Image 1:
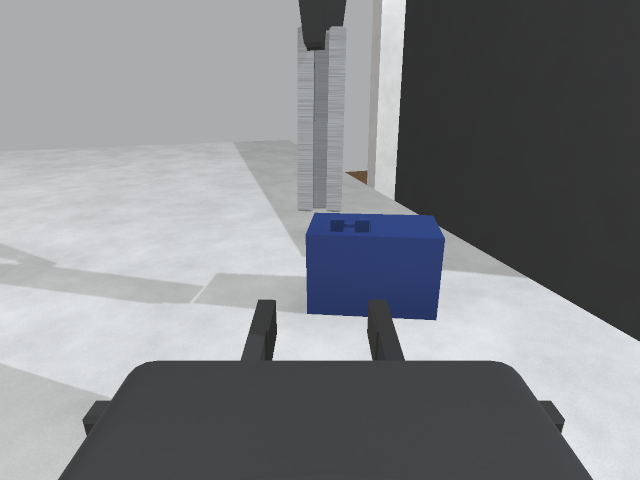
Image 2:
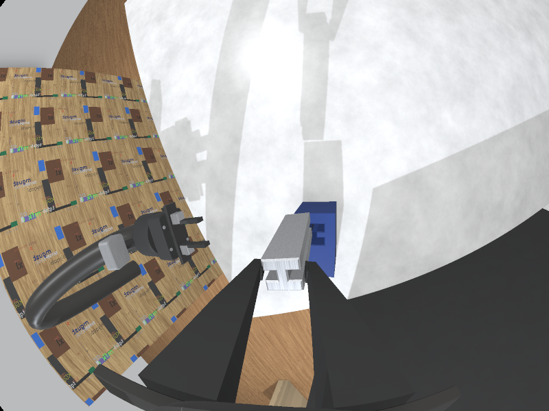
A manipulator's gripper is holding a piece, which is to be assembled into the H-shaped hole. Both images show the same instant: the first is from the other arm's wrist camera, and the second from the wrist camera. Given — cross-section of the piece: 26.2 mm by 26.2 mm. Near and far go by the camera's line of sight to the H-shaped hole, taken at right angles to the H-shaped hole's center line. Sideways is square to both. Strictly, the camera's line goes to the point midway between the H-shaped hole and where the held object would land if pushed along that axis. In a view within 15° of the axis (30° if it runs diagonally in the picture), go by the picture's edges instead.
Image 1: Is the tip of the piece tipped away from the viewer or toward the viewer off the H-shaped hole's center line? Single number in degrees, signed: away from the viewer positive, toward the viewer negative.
-5
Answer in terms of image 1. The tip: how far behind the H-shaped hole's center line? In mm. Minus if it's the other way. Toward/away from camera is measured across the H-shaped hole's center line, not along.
-11
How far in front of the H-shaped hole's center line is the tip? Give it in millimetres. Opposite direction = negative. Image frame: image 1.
11
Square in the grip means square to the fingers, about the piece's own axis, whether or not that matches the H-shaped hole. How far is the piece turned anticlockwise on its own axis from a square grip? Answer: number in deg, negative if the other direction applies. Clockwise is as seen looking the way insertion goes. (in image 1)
11
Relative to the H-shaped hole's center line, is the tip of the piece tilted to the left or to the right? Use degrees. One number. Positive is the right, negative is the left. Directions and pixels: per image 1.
-1
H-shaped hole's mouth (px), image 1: [349, 224]
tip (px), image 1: [320, 207]
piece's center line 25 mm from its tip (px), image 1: [320, 167]
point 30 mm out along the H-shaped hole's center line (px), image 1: [349, 180]
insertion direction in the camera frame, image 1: [0.01, 0.94, 0.35]
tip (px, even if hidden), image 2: [299, 224]
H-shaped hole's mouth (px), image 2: [312, 234]
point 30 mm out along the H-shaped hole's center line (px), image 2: [309, 245]
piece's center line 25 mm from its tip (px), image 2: [296, 233]
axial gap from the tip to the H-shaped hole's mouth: 15 mm
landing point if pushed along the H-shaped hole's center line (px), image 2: [301, 220]
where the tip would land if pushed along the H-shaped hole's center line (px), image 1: [320, 230]
